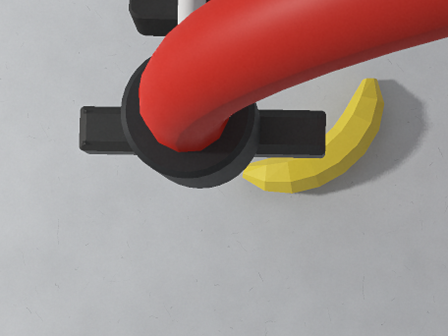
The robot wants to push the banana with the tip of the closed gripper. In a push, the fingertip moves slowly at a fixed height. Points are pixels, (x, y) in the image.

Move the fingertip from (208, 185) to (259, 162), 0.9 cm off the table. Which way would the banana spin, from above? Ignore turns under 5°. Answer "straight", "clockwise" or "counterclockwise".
straight
